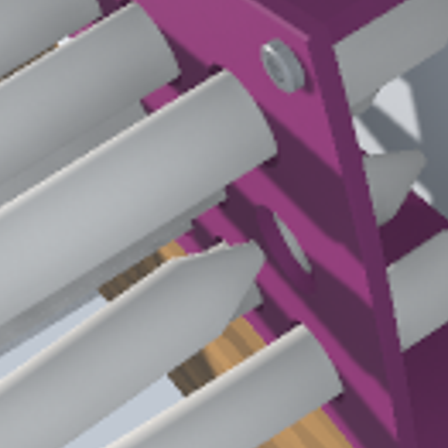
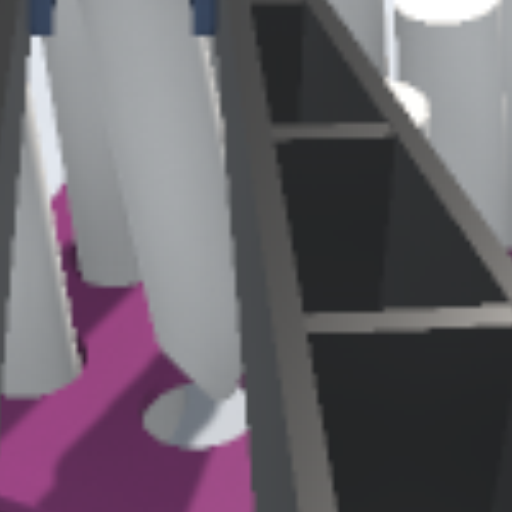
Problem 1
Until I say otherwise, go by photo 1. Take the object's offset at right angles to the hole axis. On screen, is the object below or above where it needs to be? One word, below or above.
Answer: above

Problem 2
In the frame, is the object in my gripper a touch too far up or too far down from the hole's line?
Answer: up

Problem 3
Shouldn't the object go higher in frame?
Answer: No

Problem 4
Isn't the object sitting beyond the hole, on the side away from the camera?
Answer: No

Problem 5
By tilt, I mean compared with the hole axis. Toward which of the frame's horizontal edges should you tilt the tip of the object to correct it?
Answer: Toward the bottom edge

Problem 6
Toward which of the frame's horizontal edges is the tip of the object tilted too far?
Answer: Toward the top edge
